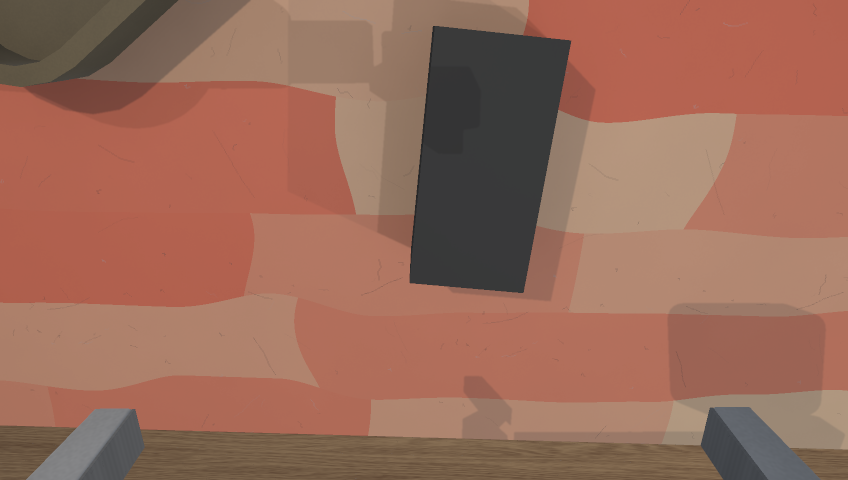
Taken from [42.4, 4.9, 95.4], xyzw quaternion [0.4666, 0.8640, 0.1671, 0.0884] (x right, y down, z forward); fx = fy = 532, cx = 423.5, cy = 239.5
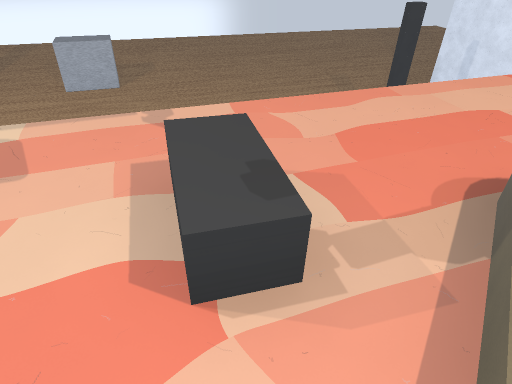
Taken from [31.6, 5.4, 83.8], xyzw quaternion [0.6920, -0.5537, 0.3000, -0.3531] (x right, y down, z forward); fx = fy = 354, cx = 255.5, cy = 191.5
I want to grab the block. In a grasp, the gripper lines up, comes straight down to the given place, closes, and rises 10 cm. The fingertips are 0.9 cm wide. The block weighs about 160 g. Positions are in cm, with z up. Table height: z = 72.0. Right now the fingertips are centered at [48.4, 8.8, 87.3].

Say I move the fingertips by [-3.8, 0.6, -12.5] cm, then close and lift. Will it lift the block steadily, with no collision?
Yes

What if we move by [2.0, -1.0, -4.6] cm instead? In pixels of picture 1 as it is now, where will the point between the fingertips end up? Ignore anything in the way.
[355, 344]

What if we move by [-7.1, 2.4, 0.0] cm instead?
[792, 194]

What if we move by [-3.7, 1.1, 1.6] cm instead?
[626, 365]

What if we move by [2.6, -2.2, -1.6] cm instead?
[279, 413]

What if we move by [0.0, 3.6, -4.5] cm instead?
[528, 372]

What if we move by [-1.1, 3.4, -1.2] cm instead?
[581, 424]
